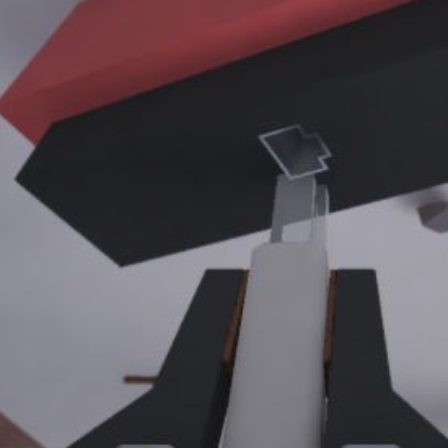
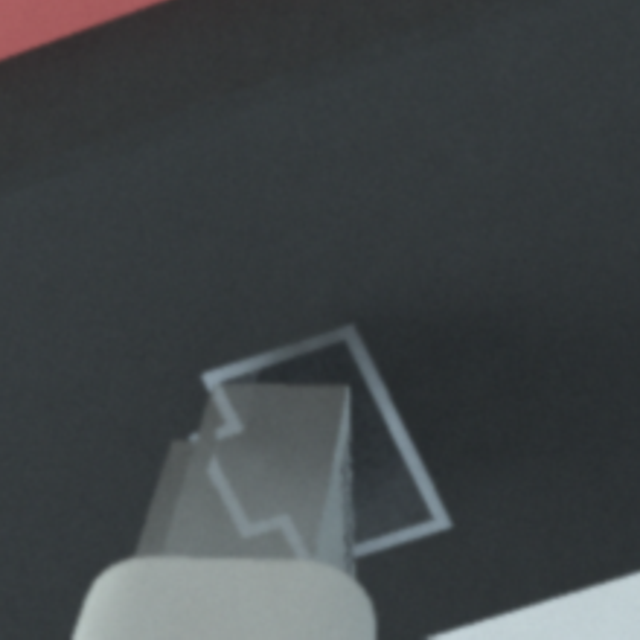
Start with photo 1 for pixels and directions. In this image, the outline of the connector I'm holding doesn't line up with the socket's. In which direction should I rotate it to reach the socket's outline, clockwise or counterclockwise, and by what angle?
Counterclockwise, 21.5°.
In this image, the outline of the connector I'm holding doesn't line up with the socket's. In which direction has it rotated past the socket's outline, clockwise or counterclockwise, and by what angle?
Clockwise, 21.5°.
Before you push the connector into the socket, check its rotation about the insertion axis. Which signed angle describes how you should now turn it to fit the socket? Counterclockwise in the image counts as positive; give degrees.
+21.5°
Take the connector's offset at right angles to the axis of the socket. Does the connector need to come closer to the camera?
Yes.
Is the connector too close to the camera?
No.
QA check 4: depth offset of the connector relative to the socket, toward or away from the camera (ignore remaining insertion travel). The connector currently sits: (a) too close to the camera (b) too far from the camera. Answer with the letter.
b
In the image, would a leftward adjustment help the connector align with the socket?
Yes
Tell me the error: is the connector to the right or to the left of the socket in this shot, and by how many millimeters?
To the right, 2 millimeters
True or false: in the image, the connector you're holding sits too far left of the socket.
False
